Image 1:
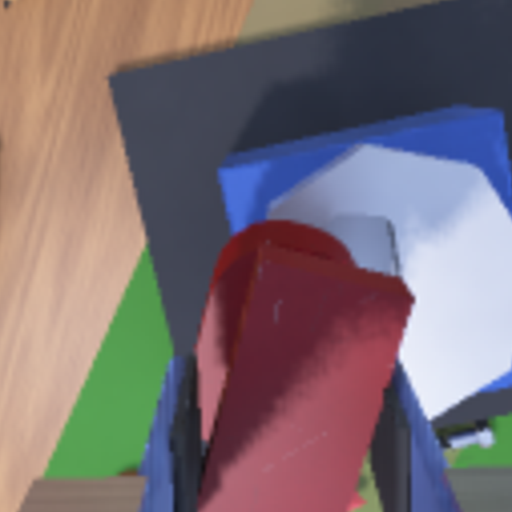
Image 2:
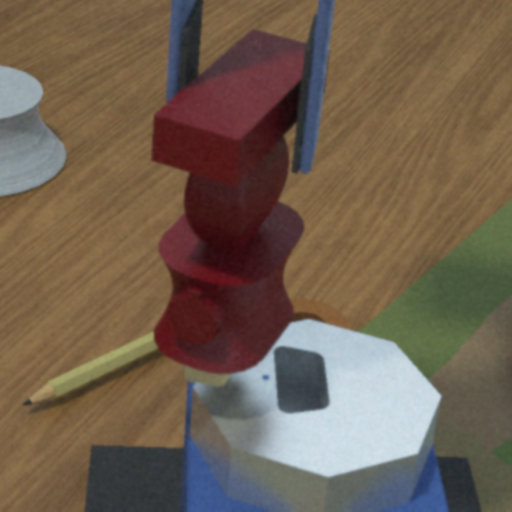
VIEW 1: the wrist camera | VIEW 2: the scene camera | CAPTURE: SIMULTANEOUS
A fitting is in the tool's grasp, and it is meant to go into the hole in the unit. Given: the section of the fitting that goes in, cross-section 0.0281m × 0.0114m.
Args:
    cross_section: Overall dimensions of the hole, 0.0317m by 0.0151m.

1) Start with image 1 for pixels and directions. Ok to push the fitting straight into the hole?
No. Tilt the fitting's tail end 2° up in the image, pivoting on its leading end. Roll it 26° counterclockwise, as seen from its tail end. Shift the fitting 22.8 mm right and 6.2 mm up in the image. Then push it straight in.
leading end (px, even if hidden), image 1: [275, 304]
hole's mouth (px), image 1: [369, 274]
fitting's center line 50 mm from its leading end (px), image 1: [280, 372]
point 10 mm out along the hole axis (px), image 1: [374, 282]
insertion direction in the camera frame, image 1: [0.03, -0.25, 0.97]
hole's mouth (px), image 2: [301, 379]
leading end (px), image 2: [221, 359]
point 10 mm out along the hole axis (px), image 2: [304, 351]
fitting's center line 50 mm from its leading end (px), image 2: [234, 212]
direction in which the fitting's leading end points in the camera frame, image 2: [-0.09, 0.85, 0.52]
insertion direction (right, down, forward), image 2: [-0.08, 0.87, 0.48]
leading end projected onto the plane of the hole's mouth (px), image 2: [220, 378]
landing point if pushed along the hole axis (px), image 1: [275, 298]
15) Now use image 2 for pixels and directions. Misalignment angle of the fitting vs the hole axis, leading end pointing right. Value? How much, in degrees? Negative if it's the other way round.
-1
